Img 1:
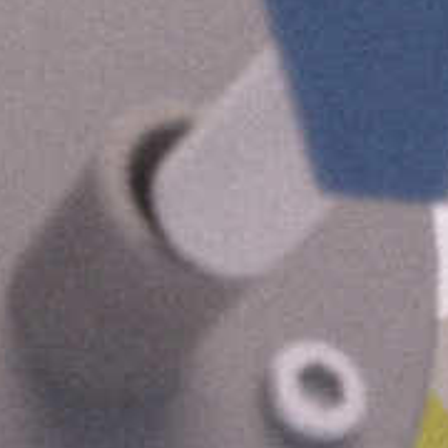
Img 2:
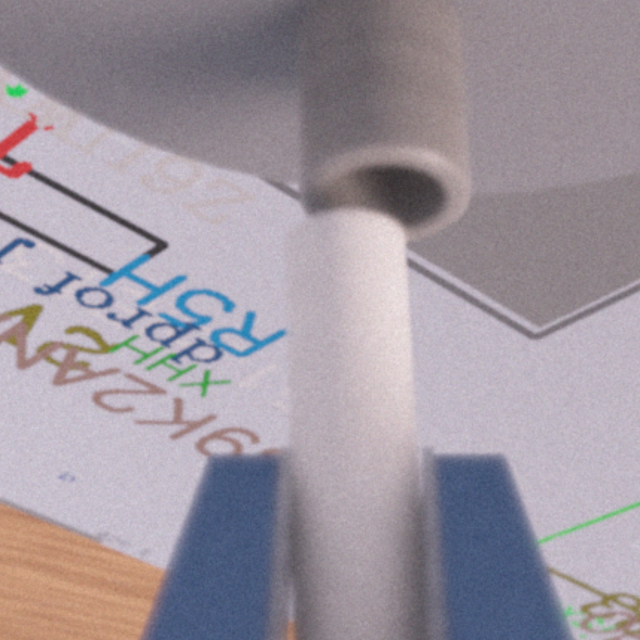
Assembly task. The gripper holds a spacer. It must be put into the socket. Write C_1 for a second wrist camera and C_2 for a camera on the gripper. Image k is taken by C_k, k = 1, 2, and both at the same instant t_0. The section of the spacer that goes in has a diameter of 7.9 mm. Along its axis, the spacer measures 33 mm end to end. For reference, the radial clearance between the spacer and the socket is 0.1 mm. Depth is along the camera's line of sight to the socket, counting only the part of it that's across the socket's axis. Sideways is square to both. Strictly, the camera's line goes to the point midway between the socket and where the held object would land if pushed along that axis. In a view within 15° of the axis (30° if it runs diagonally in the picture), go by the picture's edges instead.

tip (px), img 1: (222, 210)
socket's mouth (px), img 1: (198, 187)
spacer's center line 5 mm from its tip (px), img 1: (265, 164)
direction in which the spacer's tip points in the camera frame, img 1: [-0.50, 0.52, 0.69]
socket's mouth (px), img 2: (384, 201)
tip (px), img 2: (344, 241)
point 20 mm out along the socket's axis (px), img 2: (393, 478)
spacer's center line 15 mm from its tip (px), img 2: (353, 453)
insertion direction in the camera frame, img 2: [-0.02, -0.85, 0.53]
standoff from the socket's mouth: 3 mm
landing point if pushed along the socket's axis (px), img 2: (344, 208)
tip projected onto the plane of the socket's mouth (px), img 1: (203, 233)

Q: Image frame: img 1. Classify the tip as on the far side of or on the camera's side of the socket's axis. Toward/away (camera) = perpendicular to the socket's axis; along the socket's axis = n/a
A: camera's side

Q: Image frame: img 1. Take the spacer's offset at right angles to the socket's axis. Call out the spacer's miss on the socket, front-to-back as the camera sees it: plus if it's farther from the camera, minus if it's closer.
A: -2 mm

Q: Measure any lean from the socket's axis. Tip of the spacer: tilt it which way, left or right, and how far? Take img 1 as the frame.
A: 2.3° to the right

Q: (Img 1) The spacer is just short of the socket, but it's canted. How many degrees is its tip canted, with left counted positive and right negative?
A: +2.3°

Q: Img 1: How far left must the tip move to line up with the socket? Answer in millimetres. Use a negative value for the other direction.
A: +2

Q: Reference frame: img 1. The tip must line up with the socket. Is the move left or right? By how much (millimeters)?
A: 2 mm left

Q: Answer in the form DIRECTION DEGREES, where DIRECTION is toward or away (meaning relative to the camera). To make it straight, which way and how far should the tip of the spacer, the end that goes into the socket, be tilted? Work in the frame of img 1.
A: away 2.3

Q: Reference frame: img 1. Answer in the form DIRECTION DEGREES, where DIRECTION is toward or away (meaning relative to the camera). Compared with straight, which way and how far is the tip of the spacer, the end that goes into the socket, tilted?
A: toward 2.3
